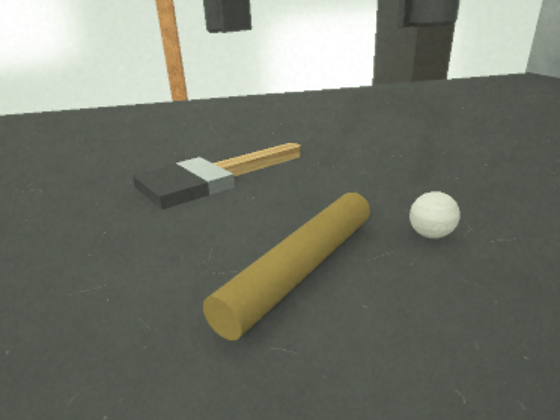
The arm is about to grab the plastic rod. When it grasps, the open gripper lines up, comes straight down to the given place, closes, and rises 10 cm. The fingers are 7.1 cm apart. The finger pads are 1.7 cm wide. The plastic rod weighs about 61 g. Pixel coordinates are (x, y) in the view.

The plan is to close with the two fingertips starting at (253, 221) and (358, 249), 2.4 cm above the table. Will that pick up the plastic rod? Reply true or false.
false
